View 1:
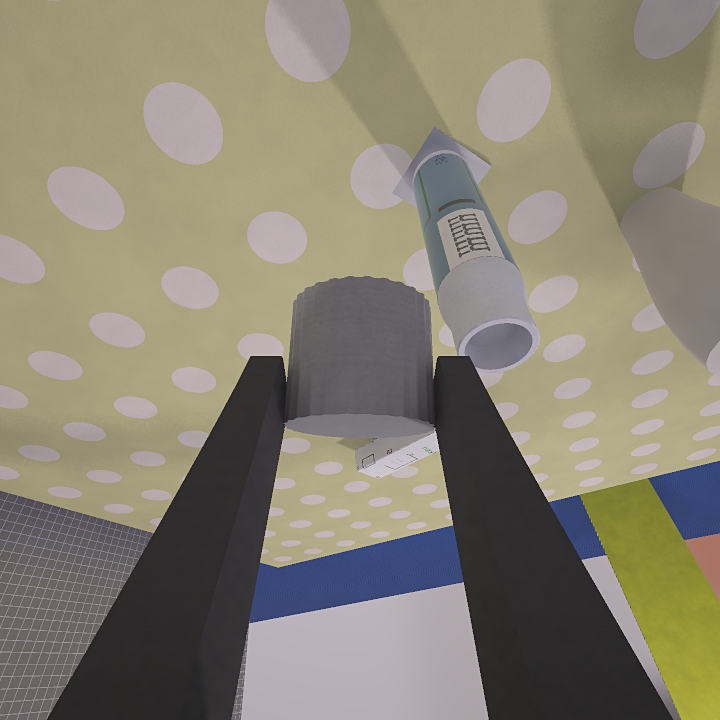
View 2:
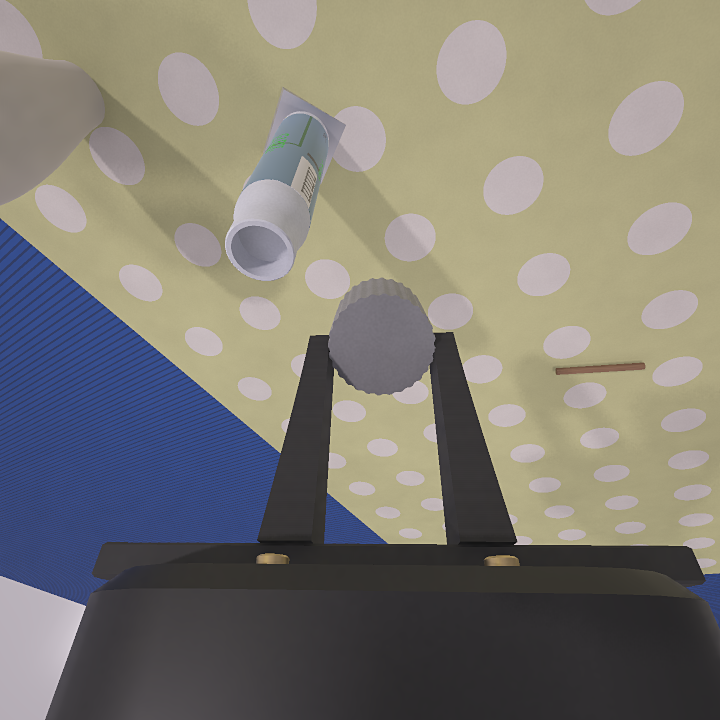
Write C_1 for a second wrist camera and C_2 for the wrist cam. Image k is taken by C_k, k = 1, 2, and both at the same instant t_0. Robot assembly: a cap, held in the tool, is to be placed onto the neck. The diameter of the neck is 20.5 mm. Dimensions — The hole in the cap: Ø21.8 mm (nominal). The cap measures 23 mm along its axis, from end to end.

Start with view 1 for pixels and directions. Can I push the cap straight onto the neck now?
Not yet. Tilt the cap's tail end 8° right and 23° towards the camera, pivoting on its leading end. Move the cap 27.8 mm right and 28.8 mm away from the camera. Then slide it straight on.
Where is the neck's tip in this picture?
(497, 347)
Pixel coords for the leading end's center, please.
(361, 311)
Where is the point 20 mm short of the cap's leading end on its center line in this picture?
(359, 409)
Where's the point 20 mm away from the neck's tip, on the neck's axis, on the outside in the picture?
(519, 412)
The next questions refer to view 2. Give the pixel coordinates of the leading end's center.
(379, 321)
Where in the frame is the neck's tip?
(260, 252)
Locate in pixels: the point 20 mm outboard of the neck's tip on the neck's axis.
(244, 292)
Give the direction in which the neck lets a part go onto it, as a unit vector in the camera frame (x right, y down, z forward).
[0.02, -0.71, 0.70]
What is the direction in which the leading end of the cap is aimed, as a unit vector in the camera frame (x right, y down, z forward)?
[0.03, -0.36, 0.93]
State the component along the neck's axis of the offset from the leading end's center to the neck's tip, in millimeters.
9.5 mm
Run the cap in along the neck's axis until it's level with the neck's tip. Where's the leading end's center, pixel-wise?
(379, 303)
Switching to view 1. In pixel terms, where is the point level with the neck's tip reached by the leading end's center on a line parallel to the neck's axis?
(361, 283)
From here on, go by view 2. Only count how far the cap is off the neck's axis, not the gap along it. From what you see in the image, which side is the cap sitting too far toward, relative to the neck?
The right
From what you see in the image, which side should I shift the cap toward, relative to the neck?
The left
